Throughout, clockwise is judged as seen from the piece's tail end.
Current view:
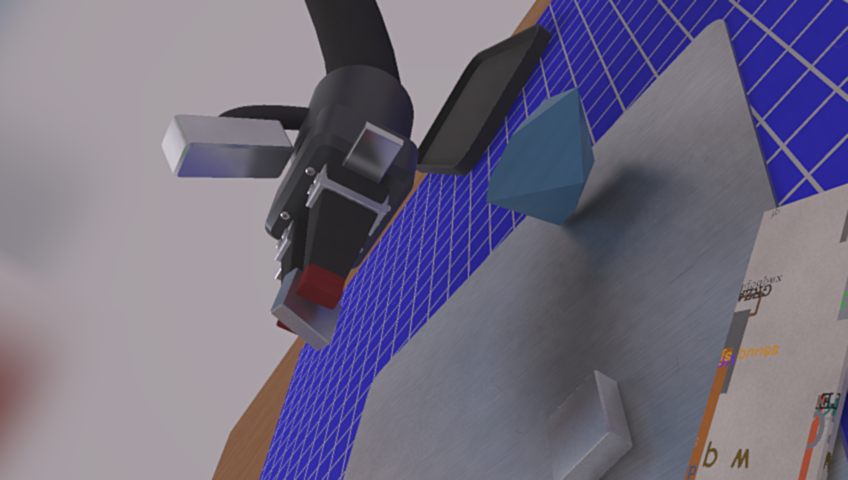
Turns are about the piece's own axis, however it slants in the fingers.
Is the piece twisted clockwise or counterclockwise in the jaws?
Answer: Counterclockwise

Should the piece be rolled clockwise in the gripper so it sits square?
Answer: Yes

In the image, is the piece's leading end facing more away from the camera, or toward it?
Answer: Toward
